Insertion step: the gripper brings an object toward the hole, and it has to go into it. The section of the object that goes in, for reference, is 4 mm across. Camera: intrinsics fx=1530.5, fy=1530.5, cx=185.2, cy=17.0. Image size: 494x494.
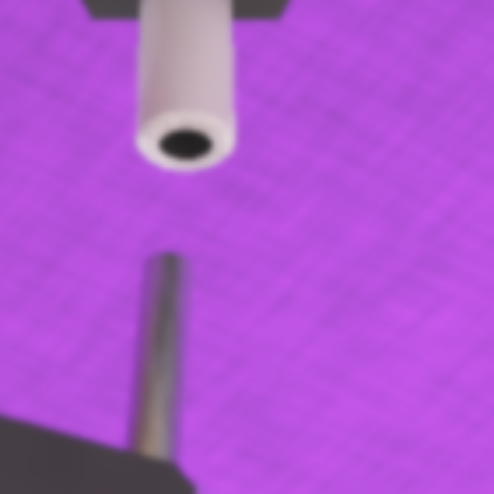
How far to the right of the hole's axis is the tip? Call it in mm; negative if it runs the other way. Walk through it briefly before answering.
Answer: Tip at [169, 259], hole at [185, 144]
Gap along the axis ≈ 9.4 mm
Pushed straight in, it lands at [170, 157]
Its miss has a component of 15.2 px to the left
Scale that way ≈ 12.65 px/mm
Offset = 15.2 / 12.65 = 1.2 mm
So: -1.2
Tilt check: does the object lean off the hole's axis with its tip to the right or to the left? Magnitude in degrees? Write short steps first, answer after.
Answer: Tip at [169, 259]
10 mm back along its center line: [158, 380]
If it were straight, that would be at [168, 380]
The difference has a component of 9.9 px to the left
At about 14.03 px/mm, that's 9.9 / 14.03 = 0.7 mm
Its tail end leans asin(0.7 / 10) = 4° that way, so its tip points to the right
So: Right, 4°
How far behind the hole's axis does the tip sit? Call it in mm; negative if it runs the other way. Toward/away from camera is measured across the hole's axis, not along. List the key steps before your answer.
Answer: Tip at [169, 259], hole at [185, 144]
Gap along the axis ≈ 9.4 mm
Pushed straight in, it lands at [170, 157]
Its miss has a component of 12.9 px away from the viewer
Scale that way ≈ 7.38 px/mm
Offset = 12.9 / 7.38 = 1.7 mm
So: 1.7
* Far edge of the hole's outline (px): [185, 160]
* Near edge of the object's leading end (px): [169, 249]
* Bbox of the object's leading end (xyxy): [151, 249, 187, 268]
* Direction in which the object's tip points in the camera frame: [0.07, -0.77, 0.64]
